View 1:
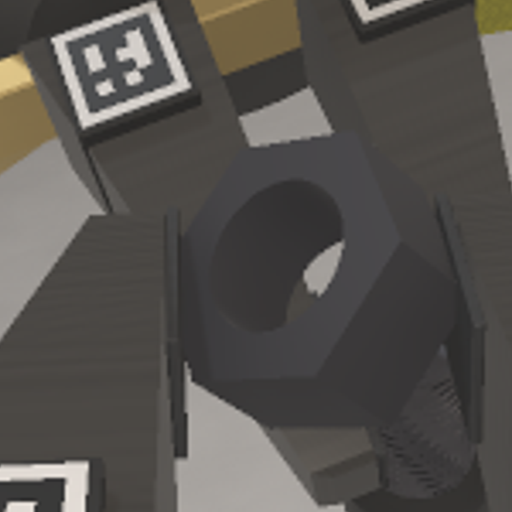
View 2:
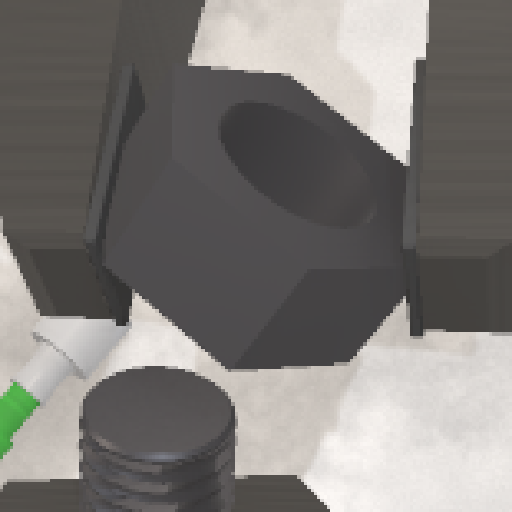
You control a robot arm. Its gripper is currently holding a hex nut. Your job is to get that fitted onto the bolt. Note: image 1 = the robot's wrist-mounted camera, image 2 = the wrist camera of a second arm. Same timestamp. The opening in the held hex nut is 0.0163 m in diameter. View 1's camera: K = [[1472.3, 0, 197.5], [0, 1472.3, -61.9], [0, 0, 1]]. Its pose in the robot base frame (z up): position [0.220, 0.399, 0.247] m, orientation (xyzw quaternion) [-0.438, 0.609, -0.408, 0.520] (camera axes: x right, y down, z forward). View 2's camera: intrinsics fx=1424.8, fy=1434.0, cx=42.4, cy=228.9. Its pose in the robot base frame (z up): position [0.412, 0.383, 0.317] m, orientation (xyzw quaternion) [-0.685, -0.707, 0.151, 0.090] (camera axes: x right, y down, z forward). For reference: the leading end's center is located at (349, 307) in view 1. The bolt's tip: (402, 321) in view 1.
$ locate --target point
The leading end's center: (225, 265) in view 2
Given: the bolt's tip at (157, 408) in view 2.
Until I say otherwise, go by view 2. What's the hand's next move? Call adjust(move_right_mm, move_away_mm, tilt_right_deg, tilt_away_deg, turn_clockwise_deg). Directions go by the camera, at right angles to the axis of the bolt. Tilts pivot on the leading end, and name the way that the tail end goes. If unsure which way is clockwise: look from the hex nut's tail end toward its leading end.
adjust(-6.2, -3.8, -27, 9, 0)
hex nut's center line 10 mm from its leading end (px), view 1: (295, 268)
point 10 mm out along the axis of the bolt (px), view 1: (397, 279)
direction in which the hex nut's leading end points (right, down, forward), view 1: [0.61, 0.54, 0.58]
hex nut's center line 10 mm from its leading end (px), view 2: (278, 191)
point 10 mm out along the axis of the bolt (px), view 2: (158, 323)
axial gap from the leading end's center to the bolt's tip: 14.3 mm
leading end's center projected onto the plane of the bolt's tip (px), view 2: (220, 387)
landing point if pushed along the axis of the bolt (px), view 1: (359, 366)
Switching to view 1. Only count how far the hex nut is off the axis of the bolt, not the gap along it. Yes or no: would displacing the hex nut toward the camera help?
No
